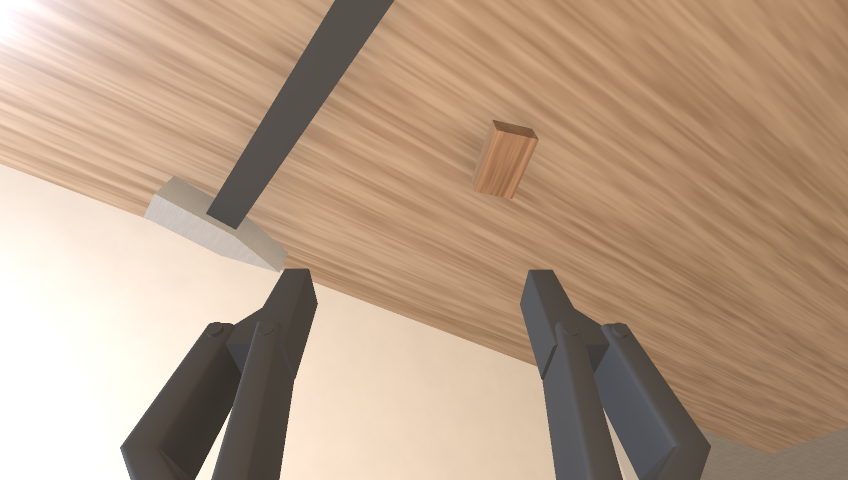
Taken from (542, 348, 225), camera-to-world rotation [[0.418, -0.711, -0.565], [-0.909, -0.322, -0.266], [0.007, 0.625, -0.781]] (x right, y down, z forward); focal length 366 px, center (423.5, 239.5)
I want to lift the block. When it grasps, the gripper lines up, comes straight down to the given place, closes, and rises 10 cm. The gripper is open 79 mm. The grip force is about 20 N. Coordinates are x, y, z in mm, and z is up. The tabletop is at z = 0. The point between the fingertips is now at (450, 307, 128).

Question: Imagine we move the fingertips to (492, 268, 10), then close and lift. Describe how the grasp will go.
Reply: It slips out as the fingers close.

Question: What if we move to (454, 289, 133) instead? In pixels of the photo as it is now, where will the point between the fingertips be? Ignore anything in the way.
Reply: (466, 304)

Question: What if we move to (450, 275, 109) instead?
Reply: (486, 277)
